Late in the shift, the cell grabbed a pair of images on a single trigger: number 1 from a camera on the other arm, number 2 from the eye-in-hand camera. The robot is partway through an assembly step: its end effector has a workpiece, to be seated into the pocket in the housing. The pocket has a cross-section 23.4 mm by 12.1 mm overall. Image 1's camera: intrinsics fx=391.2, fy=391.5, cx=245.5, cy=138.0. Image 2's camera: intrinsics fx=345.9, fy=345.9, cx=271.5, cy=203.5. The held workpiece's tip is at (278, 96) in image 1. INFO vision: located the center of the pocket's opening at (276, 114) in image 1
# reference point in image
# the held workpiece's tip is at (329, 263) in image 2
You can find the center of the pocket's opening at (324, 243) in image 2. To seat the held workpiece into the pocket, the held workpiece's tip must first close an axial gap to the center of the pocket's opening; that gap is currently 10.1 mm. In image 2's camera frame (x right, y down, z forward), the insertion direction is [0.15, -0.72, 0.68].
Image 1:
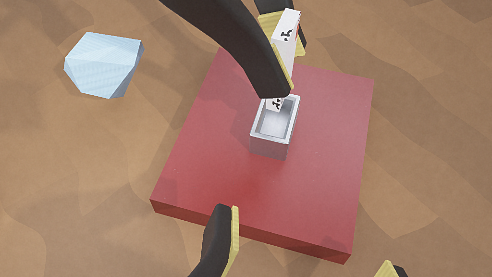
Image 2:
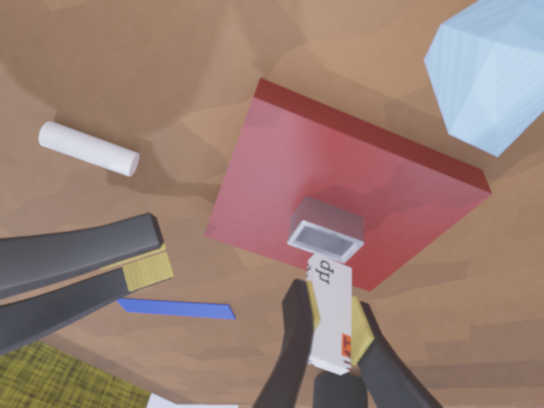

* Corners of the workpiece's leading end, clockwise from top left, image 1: (277, 80), (290, 84), (278, 112), (265, 108)
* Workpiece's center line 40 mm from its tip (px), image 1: (285, 28)
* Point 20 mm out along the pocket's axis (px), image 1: (279, 86)
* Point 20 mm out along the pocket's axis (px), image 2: (322, 282)
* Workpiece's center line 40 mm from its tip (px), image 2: (324, 358)
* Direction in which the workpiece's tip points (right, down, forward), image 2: [0.17, -0.71, 0.69]
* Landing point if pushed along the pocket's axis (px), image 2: (330, 245)
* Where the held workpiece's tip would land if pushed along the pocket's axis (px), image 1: (276, 110)
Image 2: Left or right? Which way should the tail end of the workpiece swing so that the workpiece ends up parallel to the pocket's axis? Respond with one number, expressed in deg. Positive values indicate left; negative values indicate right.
-1
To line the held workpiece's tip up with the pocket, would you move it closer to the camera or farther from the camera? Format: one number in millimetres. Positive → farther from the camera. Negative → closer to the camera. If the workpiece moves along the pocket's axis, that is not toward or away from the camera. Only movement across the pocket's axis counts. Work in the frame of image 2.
-1
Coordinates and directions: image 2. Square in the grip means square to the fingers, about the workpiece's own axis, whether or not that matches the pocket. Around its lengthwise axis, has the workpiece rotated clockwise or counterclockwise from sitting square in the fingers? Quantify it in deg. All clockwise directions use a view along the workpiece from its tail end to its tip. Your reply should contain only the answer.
Clockwise, 2 degrees
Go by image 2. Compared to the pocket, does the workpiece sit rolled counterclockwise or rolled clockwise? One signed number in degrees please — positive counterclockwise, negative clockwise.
-4
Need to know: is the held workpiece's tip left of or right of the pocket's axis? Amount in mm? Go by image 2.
Right, 3 mm
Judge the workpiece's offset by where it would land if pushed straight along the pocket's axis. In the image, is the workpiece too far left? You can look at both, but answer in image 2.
No
